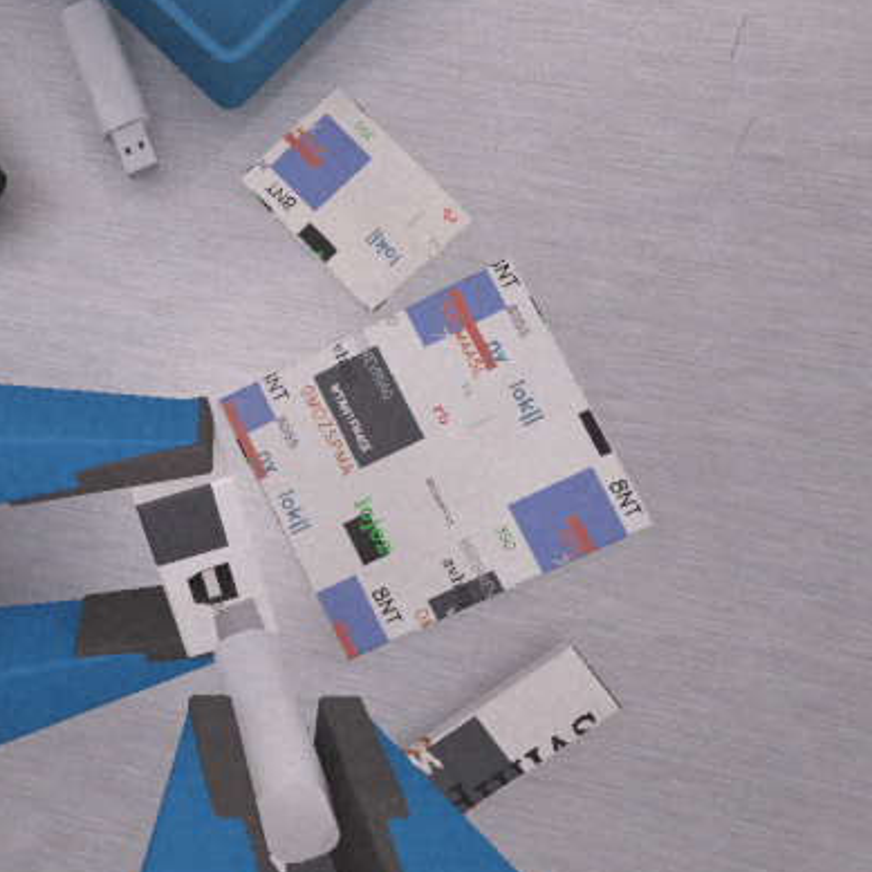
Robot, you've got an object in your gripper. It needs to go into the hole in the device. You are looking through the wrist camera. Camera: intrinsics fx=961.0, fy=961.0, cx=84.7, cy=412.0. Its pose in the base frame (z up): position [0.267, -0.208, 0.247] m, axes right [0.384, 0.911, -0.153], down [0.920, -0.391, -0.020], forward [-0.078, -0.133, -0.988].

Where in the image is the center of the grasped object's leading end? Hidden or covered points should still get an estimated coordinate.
(239, 623)
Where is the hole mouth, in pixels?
(212, 586)
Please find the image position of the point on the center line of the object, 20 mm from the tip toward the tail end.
(260, 695)
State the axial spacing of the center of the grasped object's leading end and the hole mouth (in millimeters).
8.9
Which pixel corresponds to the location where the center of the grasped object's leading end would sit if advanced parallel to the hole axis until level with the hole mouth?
(228, 588)
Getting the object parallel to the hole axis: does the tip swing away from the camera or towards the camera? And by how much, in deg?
12 degrees towards
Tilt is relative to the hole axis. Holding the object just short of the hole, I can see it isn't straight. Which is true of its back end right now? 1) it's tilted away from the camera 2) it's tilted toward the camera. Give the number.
2
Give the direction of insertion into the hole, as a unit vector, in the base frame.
[-0.56, 0.00, -0.83]
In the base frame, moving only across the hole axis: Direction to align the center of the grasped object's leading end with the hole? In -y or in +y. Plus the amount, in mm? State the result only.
2.3 mm -y
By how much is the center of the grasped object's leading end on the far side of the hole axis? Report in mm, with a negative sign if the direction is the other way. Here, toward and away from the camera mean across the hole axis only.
1.5
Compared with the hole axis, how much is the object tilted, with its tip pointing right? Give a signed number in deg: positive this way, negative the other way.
1
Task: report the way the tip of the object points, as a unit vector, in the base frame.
[-0.37, 0.00, -0.93]
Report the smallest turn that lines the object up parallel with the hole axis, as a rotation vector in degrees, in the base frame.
[0, 12, 0]
